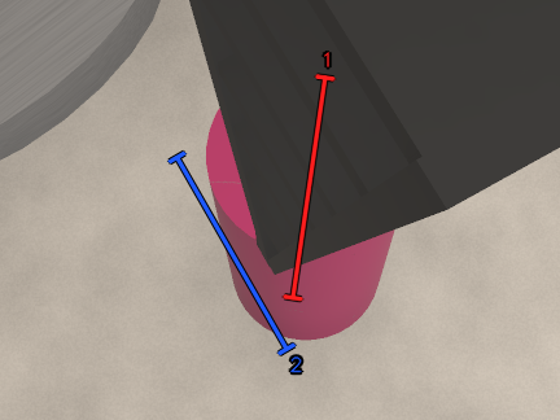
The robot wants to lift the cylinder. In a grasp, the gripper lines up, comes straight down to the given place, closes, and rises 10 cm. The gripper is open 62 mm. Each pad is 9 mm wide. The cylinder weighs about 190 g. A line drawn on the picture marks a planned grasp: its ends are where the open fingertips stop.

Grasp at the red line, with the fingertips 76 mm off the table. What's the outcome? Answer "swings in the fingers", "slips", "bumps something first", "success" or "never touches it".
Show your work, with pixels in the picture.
Open fingertips: [292, 297] and [325, 77]
Way in: clear.
The fingers overlap it by 35 mm from their tips.
Width at the pads: 48 mm
Once gripped, the pads press on it head-on.
Weight: about 190 g
Center of mass: [307, 219], 0 mm horizontally from the middle of where it's gripped
The pads can hold that.
Answer: success
